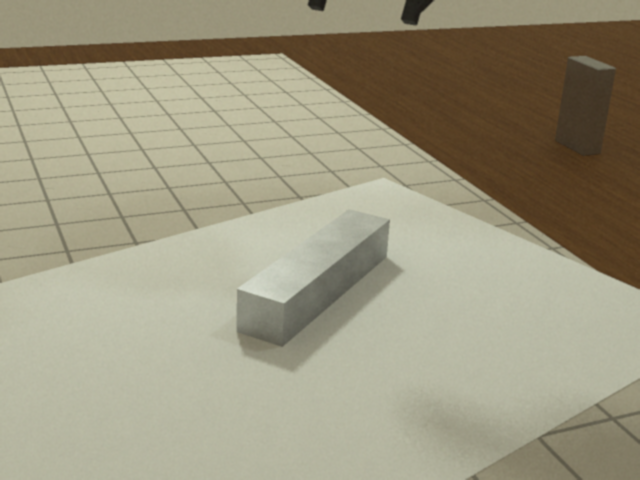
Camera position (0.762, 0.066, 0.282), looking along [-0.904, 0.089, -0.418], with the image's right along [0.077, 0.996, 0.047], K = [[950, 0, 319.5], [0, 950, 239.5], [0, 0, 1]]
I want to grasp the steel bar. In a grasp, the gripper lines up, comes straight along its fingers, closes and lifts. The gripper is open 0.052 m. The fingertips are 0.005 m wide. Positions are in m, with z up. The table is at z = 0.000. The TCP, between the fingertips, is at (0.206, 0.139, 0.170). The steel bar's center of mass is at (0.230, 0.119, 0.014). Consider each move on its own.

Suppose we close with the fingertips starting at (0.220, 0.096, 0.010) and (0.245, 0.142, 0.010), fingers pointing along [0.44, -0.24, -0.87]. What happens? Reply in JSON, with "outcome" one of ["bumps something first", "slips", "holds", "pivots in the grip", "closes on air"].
{"outcome": "holds"}

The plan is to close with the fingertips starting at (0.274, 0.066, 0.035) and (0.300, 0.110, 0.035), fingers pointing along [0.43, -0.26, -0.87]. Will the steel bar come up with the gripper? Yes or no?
No

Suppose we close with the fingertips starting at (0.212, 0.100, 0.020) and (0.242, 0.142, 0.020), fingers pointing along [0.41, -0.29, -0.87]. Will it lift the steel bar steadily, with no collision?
Yes.

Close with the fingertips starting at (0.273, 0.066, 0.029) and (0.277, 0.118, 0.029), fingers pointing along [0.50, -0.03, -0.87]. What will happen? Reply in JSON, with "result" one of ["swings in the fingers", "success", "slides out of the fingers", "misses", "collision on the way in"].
{"result": "slides out of the fingers"}

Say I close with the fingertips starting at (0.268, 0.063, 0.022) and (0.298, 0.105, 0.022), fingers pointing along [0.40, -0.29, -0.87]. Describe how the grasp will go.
It swings in the fingers, since they grip too far from its center of mass.

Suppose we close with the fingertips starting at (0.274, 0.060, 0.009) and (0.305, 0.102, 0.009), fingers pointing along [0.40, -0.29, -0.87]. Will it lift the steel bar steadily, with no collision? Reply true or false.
false

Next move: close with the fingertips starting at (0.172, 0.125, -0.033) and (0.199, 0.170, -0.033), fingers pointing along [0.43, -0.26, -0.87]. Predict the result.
A finger hits the table on the way in.

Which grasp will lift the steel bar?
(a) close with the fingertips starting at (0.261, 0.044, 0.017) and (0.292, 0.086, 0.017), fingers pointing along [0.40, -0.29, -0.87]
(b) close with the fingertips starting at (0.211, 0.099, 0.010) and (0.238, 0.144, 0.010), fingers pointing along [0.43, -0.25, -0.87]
(b)

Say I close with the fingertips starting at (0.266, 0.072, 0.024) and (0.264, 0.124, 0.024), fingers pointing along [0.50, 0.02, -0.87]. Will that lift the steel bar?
No

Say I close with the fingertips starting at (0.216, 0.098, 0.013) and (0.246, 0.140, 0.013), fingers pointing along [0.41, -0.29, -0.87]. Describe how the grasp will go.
It's held firmly, and lifts cleanly.

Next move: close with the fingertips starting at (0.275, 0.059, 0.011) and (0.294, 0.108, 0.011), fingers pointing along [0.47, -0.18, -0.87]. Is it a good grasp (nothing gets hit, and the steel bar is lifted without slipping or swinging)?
No.

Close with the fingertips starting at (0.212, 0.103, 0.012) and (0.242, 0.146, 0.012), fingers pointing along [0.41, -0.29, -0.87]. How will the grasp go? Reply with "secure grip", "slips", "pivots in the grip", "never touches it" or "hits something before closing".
secure grip
